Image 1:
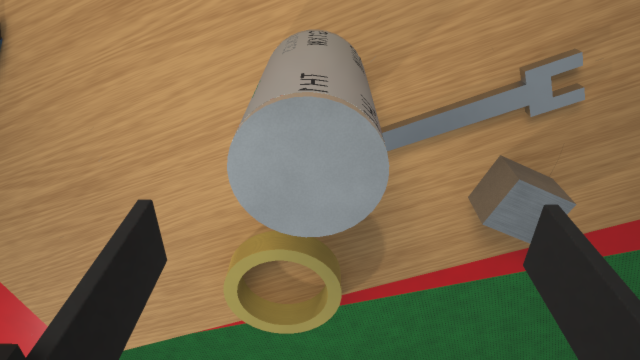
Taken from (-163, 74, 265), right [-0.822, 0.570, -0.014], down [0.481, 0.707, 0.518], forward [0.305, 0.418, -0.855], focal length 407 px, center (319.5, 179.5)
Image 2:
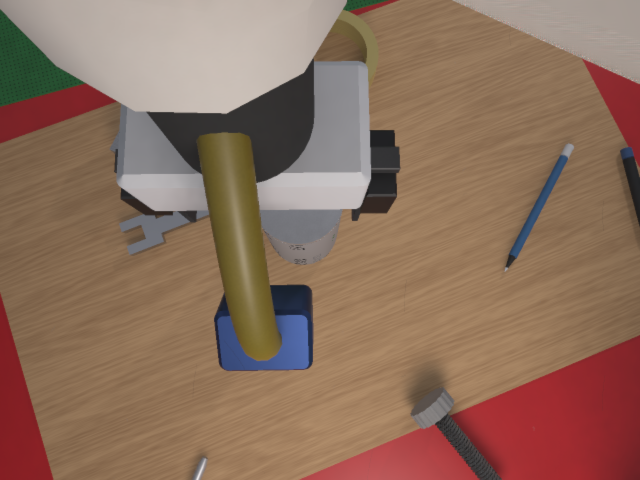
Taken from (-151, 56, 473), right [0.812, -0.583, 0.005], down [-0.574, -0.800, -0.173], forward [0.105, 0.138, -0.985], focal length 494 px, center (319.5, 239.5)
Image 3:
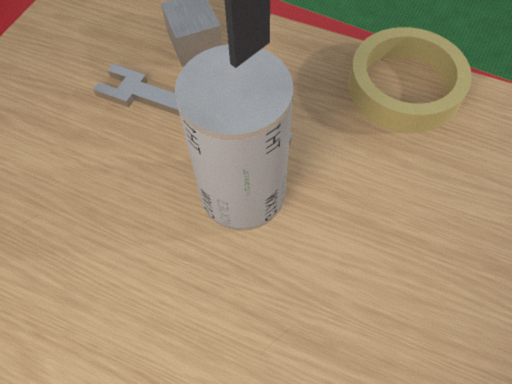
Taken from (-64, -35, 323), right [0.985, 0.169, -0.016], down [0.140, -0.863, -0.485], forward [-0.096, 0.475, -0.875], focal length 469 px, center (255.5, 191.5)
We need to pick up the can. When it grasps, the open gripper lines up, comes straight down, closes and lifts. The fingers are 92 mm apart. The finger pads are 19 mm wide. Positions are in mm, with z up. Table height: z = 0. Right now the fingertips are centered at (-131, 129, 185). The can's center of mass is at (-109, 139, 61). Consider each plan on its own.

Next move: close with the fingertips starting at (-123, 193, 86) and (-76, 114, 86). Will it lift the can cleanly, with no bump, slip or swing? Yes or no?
Yes

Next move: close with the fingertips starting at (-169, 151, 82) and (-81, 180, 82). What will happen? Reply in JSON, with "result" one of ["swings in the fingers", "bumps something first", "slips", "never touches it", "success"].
{"result": "slips"}

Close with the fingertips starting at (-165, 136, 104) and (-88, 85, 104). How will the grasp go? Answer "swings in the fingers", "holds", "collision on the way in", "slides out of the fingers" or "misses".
slides out of the fingers

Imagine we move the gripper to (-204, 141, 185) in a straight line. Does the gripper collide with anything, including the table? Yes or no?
No

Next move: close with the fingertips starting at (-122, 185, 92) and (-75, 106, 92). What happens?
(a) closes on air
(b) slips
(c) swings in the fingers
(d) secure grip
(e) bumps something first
d

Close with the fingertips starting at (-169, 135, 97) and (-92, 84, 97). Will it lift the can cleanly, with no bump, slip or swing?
No

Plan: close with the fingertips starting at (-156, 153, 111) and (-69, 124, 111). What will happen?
It's held firmly, and lifts cleanly.

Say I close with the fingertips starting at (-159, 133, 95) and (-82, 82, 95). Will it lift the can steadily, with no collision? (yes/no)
no

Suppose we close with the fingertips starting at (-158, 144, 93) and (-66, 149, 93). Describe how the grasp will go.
It's held firmly, and lifts cleanly.

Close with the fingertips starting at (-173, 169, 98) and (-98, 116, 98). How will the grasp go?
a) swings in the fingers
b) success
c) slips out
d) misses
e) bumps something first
e

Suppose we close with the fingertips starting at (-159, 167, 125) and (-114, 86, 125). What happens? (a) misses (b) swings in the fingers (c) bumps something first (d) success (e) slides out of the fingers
a

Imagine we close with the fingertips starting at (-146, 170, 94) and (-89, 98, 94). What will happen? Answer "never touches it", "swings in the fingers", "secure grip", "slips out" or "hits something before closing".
secure grip

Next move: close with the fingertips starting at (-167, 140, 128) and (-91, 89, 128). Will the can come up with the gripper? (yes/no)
no
